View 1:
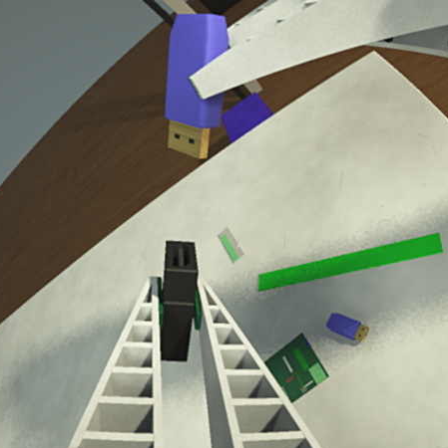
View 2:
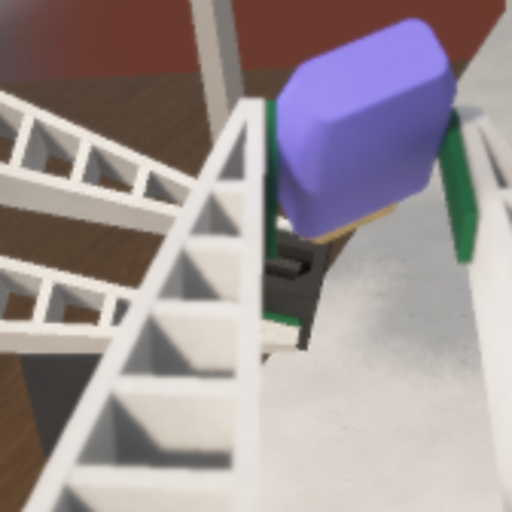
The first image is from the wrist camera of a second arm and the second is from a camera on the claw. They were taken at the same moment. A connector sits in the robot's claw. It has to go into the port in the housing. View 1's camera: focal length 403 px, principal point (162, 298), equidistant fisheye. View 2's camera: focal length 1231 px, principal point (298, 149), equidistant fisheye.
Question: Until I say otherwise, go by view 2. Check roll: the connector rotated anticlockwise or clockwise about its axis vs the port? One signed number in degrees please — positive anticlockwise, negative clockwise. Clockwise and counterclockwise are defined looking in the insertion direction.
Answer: +38.4

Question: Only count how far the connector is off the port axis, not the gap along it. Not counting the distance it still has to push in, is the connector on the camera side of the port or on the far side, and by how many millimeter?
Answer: On the camera side, 1.2 mm.

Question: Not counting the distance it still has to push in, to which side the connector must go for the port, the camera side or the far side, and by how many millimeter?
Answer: To the far side, 1.2 mm.

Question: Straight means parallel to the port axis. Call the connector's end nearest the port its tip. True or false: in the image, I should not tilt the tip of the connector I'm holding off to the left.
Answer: False
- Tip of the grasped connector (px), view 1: (189, 152)
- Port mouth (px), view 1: (181, 254)
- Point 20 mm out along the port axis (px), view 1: (187, 189)
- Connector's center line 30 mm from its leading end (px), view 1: (197, 49)
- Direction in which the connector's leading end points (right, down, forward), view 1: [-0.06, 0.81, 0.59]
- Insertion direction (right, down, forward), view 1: [-0.06, 0.82, 0.56]
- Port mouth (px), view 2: (262, 256)
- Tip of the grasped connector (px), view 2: (349, 212)
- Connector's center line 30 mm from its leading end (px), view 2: (365, 112)
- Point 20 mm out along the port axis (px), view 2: (264, 211)
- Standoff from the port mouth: 28.2 mm
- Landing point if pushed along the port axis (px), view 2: (333, 275)
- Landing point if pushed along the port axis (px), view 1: (181, 238)
